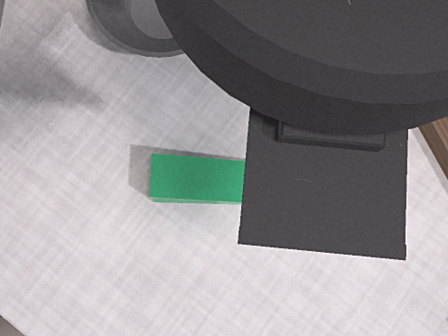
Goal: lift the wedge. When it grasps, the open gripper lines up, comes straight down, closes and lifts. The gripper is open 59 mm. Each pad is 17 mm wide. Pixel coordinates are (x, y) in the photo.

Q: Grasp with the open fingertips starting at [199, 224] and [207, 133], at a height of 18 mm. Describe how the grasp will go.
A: It's held firmly, and lifts cleanly.
